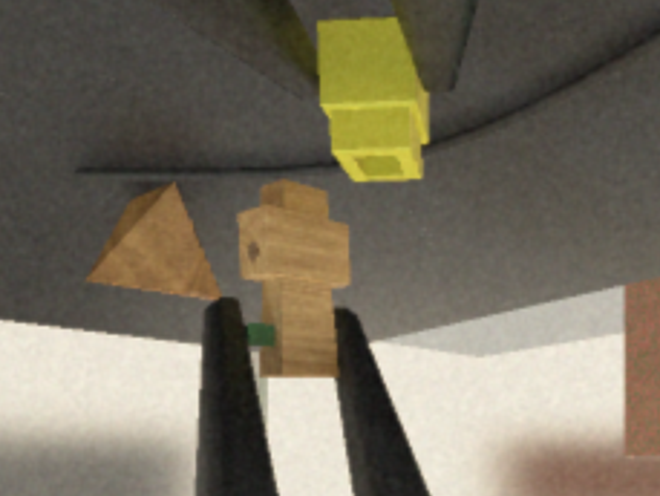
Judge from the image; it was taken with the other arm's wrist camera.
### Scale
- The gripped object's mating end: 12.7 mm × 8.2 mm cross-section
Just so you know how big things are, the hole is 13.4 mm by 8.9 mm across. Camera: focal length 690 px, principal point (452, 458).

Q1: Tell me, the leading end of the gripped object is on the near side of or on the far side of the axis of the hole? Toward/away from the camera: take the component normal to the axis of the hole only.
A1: far side

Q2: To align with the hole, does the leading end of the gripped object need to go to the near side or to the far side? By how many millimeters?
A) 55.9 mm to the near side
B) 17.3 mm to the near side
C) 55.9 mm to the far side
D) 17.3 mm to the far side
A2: B

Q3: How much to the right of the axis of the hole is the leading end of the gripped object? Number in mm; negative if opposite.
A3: -18.6

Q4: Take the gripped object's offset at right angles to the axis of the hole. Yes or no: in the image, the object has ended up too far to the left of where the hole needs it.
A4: Yes

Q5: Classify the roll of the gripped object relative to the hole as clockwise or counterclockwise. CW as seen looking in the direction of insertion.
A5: counterclockwise

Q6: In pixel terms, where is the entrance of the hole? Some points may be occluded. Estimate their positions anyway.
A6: (379, 166)

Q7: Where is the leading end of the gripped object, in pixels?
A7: (294, 188)

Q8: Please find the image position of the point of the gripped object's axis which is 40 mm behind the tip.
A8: (300, 364)

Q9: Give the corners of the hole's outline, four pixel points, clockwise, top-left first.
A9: (351, 157), (395, 155), (405, 175), (364, 177)

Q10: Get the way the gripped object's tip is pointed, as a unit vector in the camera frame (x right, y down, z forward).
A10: [-0.01, -1.00, -0.09]

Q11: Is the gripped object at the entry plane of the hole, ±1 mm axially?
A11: yes

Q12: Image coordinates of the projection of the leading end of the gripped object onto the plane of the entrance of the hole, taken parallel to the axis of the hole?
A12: (294, 187)

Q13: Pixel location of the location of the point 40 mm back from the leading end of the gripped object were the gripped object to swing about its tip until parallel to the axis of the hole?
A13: (301, 364)
